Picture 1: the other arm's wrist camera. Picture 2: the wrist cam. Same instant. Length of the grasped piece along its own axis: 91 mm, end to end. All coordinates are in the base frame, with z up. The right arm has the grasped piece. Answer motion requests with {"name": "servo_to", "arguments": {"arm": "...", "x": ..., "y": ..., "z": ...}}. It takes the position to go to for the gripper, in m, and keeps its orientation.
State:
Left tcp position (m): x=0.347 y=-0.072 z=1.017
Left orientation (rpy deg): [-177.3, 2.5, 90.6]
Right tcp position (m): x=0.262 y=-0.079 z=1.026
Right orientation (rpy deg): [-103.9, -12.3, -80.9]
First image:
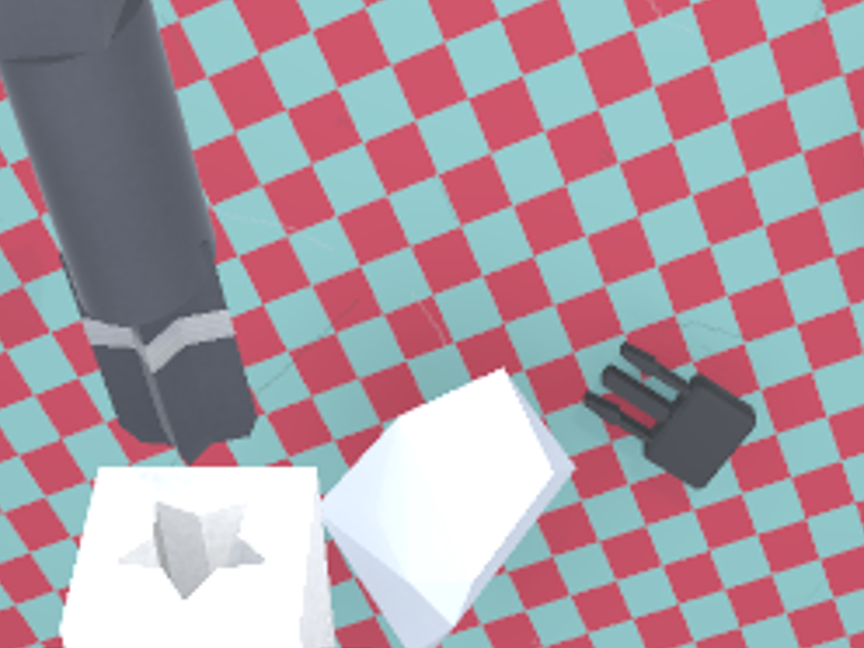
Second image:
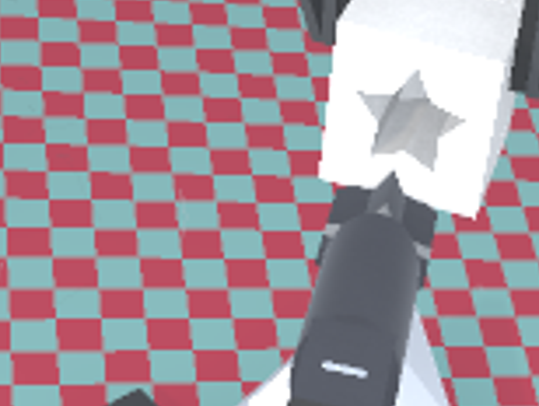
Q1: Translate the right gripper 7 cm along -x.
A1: {"name": "servo_to", "arguments": {"arm": "right", "x": 0.192, "y": -0.079, "z": 1.026}}
